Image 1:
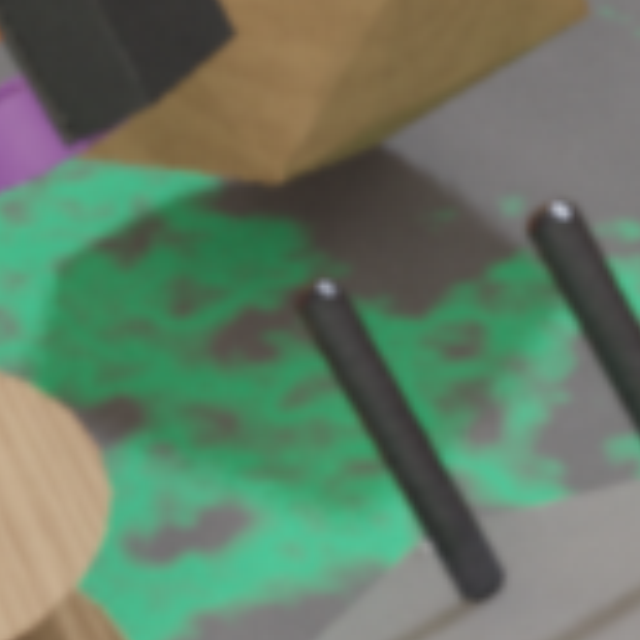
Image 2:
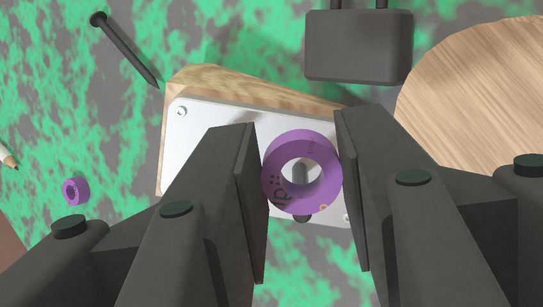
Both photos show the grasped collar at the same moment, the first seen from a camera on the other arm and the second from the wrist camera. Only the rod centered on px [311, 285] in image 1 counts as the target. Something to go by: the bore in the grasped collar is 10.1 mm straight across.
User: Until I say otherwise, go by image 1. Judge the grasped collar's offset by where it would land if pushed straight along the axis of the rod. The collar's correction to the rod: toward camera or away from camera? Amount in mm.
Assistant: Away from camera, 22 mm.
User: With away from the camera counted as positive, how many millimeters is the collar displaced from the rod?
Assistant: -22 mm
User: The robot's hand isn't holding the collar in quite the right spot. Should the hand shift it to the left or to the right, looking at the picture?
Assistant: It should shift it to the right.
